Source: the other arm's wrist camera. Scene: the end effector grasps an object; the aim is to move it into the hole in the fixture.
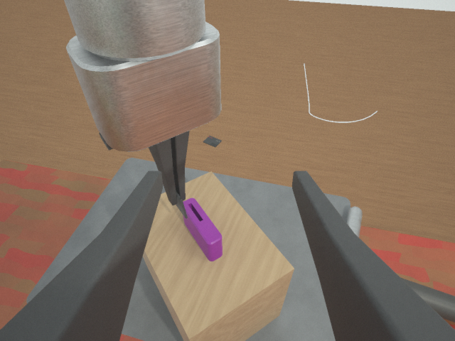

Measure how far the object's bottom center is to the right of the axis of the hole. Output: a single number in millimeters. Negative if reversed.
-14.1
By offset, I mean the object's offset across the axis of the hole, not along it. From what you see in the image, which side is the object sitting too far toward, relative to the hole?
The left
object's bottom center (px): [180, 210]
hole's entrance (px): [195, 212]
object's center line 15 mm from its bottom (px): [178, 201]
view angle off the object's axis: 35°
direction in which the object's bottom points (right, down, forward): [0.06, 0.65, 0.76]
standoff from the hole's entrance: 6.1 mm
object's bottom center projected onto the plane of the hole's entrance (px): [181, 213]
